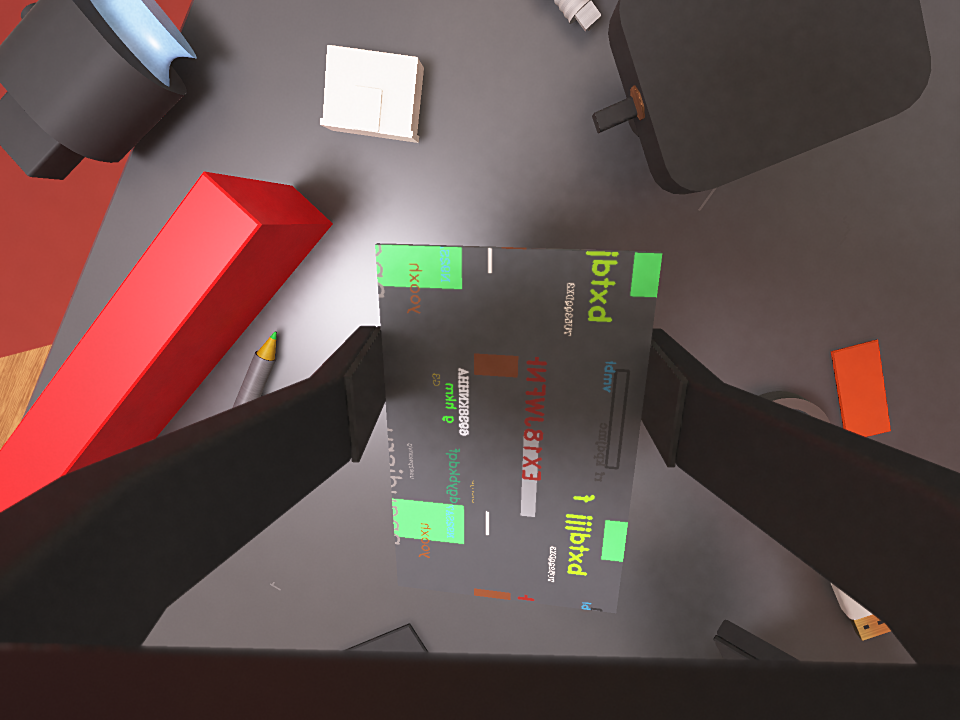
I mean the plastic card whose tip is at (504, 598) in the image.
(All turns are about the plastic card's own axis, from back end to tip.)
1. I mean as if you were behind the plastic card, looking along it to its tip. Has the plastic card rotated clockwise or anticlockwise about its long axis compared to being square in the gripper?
clockwise
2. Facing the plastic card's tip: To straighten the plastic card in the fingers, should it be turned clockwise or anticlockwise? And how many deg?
clockwise, 8°
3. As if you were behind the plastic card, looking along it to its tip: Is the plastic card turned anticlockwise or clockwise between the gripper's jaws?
clockwise
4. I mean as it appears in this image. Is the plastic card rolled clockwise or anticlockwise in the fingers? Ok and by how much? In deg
clockwise, 8°
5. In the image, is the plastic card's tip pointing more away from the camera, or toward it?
away
